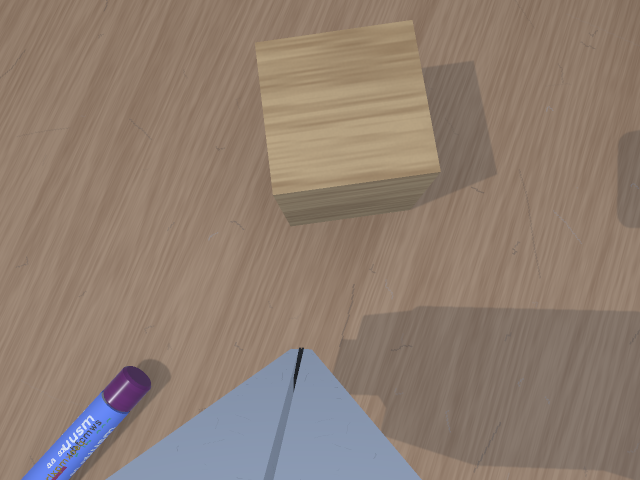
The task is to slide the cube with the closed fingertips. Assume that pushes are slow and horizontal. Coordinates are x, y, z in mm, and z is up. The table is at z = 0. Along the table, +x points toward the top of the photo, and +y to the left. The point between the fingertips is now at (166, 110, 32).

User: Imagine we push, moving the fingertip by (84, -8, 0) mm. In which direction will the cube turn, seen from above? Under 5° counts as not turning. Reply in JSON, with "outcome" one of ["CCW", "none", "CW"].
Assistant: {"outcome": "CW"}

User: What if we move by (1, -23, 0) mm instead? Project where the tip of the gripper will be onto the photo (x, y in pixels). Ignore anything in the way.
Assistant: (374, 365)

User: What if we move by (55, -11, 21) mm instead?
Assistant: (337, 180)

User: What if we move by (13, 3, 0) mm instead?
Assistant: (292, 327)

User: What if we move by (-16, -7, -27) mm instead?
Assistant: (325, 402)
